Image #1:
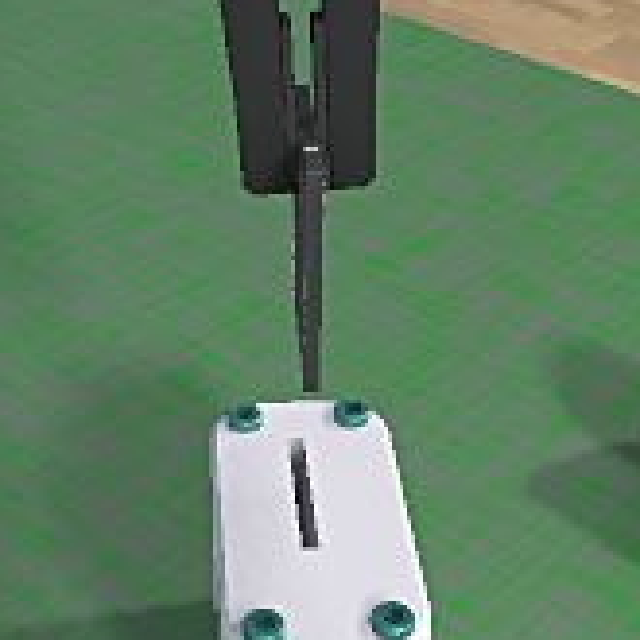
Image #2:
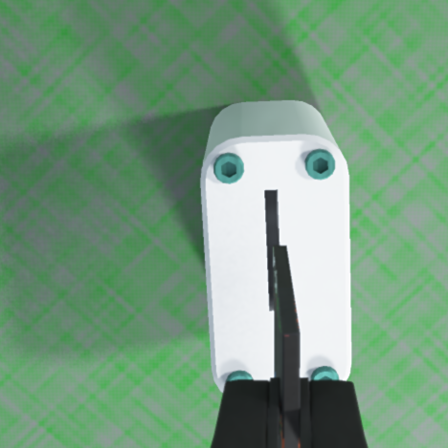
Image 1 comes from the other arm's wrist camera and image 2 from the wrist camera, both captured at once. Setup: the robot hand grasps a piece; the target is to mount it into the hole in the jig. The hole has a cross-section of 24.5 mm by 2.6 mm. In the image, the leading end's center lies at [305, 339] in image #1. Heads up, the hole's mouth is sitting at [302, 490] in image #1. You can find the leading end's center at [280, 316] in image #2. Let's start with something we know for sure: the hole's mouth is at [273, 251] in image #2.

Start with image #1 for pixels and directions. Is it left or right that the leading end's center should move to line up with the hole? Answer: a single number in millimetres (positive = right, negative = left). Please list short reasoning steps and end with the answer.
Leading end at [305, 339], hole at [302, 490]
Gap along the axis ≈ 27.8 mm
Pushed straight in, it lands at [304, 495]
Its miss has a component of 1.5 px right
Scale that way ≈ 6.83 px/mm
Offset = 1.5 / 6.83 = 0.2 mm
So: -0.2
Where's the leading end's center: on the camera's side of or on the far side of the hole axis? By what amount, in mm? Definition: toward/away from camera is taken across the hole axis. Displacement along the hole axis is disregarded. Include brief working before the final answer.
Image #1: leading end at [305, 339], hole at [302, 490]
Image #2: leading end at [280, 316], hole at [273, 251]
Let g be the gap along the axis, d the offset away from image #1's camera, and s the offset to the right in image #1
s ≈ 0.2 mm
In image #1 it looks 20.3 mm out along the axis: 0.76 g + 0.66 d = 20.3
In image #2 it looks 10.3 mm out along the axis: 0.33 g - 0.93 d + 0.15 s = 10.3
Solving: g = 27.7 mm, d = -1.2 mm
So: camera's side, 1.2 mm
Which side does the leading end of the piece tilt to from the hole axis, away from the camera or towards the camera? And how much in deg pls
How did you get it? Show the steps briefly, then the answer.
Leading end at [305, 339]
30 mm back along its center line: [307, 140]
If it were straight, that would be at [307, 140]
The difference has a component of 0.0 px towards the camera
At about 3.65 px/mm, that's 0.0 / 3.65 = 0.0 mm
Its back end leans asin(0.0 / 30) = 0° that way
So: 0°
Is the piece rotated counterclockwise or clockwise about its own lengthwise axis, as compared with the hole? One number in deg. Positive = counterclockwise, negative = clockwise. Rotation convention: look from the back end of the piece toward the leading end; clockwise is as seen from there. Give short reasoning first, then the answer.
Across its leading end, its midline runs from [297, 339] to [313, 339]
Matched to the hole, that would run from [298, 339] to [313, 339]
So it's rolled about 2° clockwise
So: -2
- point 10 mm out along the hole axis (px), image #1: [303, 437]
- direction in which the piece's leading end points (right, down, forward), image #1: [0.02, 0.84, 0.54]
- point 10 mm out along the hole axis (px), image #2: [275, 270]
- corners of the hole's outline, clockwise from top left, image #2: [264, 189], [277, 189], [282, 310], [268, 311]
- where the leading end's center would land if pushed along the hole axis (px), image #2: [274, 256]
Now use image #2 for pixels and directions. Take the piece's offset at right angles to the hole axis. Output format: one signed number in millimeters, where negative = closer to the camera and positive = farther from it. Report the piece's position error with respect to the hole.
1.1
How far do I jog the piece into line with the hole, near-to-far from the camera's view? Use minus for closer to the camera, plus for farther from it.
-1.1 mm
